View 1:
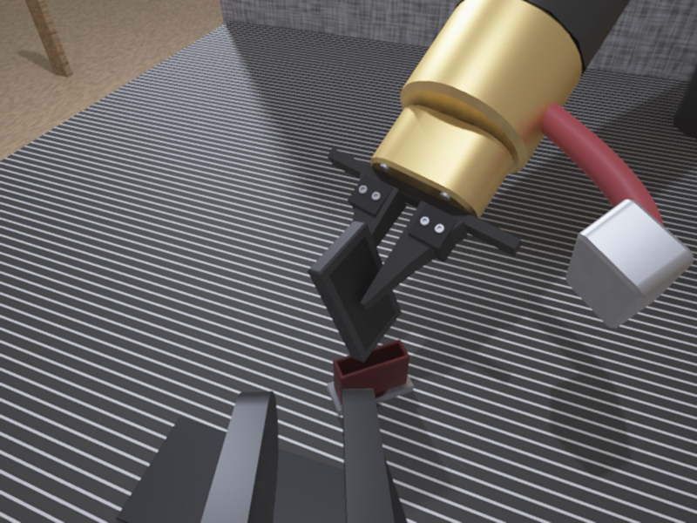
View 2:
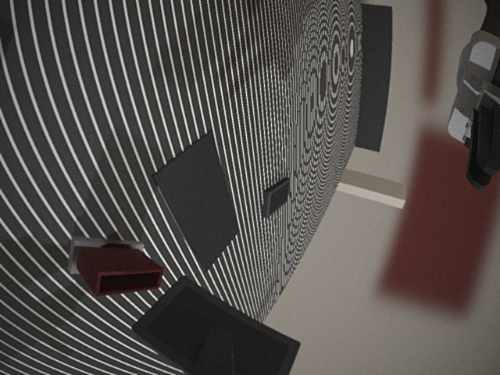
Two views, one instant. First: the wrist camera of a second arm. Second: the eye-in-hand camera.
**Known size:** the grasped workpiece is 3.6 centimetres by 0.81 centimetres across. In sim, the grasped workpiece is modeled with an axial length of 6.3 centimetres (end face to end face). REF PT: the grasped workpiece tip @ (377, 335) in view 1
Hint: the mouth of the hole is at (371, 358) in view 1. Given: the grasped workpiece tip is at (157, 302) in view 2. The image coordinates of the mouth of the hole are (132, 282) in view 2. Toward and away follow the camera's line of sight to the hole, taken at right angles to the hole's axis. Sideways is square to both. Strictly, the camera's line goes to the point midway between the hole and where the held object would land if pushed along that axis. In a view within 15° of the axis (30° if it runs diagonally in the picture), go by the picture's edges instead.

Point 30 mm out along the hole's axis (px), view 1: (373, 323)
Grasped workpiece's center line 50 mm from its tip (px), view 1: (346, 266)
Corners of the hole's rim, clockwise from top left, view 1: (337, 361), (398, 342), (405, 354), (343, 374)
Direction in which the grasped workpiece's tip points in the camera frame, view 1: [0.33, 0.73, 0.60]
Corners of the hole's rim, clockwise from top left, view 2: (101, 276), (161, 272), (157, 286), (99, 293)
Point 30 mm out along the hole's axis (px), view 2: (171, 316)
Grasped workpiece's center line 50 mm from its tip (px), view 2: (257, 366)
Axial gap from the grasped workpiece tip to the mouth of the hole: 22 mm
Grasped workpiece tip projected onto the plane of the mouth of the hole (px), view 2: (130, 278)
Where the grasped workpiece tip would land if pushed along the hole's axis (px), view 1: (376, 360)

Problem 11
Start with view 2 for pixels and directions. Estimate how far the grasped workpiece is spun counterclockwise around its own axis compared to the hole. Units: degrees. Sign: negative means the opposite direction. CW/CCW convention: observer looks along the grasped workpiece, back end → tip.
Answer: 32

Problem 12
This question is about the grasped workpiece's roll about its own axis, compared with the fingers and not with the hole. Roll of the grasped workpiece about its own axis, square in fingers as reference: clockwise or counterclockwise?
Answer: Counterclockwise

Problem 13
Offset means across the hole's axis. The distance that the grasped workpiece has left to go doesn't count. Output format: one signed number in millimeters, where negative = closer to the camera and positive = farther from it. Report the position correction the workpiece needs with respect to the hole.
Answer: 3

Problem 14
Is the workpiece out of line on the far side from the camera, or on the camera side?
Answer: On the camera side, 3 mm.

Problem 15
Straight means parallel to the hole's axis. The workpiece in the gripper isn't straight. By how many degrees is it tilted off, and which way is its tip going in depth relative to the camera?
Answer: 19°, tip toward the camera

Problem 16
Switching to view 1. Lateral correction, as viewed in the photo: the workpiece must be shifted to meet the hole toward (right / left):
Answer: Left

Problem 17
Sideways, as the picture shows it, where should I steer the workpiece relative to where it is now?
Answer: Further left
